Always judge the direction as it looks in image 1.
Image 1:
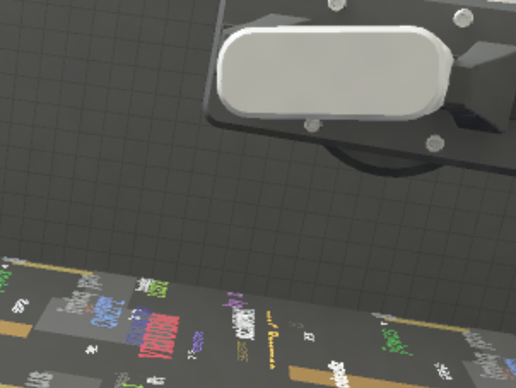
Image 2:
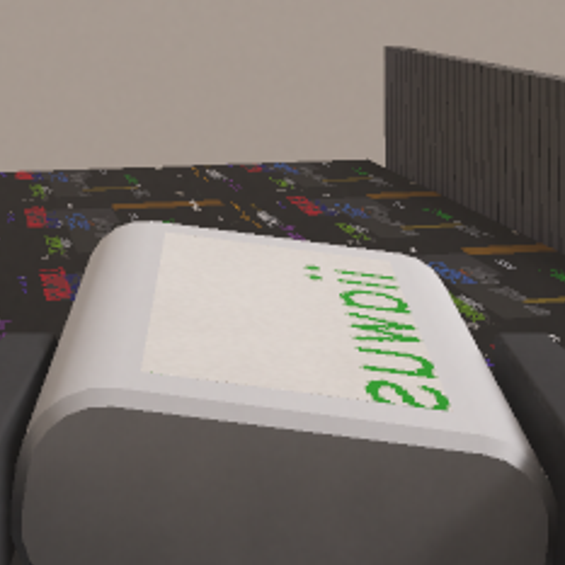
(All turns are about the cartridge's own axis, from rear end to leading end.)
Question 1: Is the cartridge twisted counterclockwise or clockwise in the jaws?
Counterclockwise

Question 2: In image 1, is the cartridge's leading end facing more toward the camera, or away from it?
Toward

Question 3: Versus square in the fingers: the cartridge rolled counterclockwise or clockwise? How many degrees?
Counterclockwise, 8°
